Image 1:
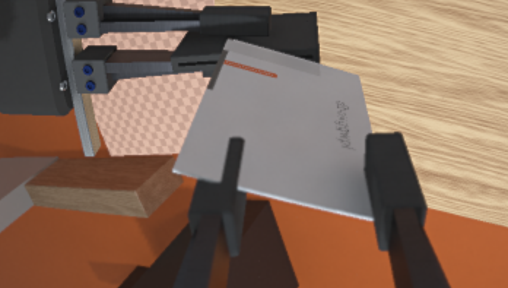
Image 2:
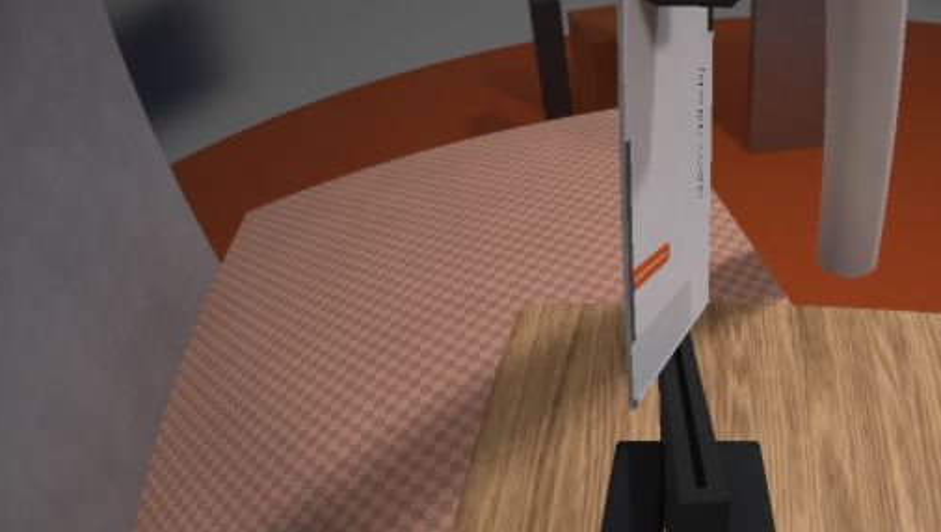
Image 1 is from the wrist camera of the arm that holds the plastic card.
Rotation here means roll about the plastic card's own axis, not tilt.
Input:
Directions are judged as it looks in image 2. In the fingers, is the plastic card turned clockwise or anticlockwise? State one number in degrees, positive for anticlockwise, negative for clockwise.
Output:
-19

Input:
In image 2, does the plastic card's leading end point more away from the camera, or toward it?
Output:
Away
